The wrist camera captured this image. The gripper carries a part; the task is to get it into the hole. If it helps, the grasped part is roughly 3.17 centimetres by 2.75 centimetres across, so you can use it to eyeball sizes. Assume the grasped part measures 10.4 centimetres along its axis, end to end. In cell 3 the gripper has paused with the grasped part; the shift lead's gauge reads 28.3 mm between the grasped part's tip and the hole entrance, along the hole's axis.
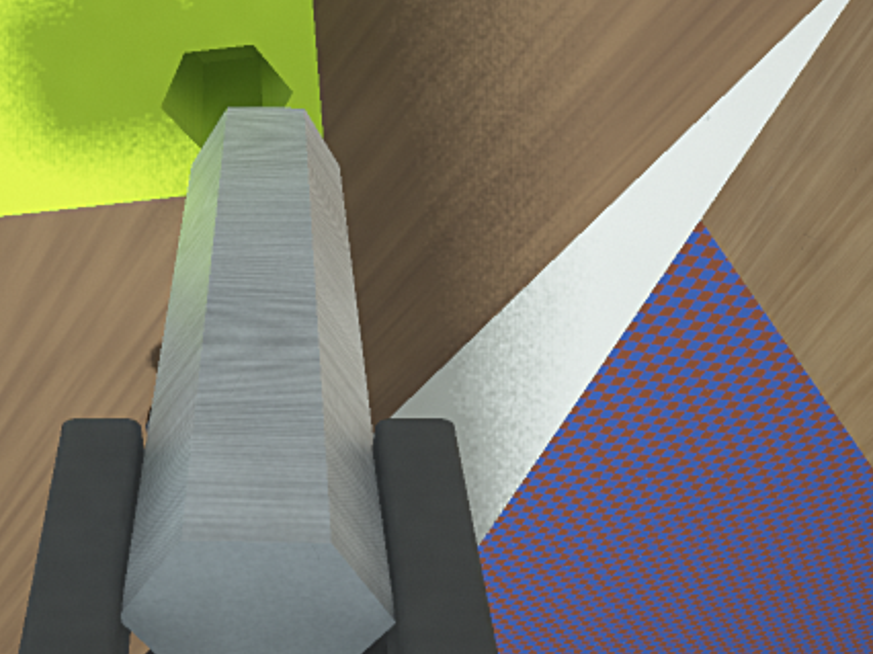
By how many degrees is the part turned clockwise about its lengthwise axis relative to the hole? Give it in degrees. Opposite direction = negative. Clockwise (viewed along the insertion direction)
6

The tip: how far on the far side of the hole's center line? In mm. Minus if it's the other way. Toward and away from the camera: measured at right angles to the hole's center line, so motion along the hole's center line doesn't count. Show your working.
Tip at [265, 165], hole at [226, 99]
Gap along the axis ≈ 28.3 mm
Pushed straight in, it lands at [259, 96]
Its miss has a component of 1.5 px to the near side
Scale that way ≈ 3.57 px/mm
Offset = 1.5 / 3.57 = 0.4 mm
Final answer: -0.4

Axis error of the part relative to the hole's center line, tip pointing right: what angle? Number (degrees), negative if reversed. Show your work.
Tip at [265, 165]
50 mm back along its center line: [262, 315]
If it were straight, that would be at [278, 338]
The difference has a component of 15.8 px left
At about 5.97 px/mm, that's 15.8 / 5.97 = 2.6 mm
Its rear end leans asin(2.6 / 50) = 3° that way, so its tip points right
Final answer: 3

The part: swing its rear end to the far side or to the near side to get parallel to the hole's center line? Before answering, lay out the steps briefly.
Tip at [265, 165]
50 mm back along its center line: [262, 315]
If it were straight, that would be at [278, 338]
The difference has a component of 22.0 px to the near side
At about 4.19 px/mm, that's 22.0 / 4.19 = 5.3 mm
Its rear end leans asin(5.3 / 50) = 6° that way, so its tip points to the far side
Final answer: far side
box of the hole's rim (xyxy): [163, 45, 289, 149]
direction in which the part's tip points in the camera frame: [0.02, -0.52, 0.86]
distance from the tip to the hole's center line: 8.0 mm
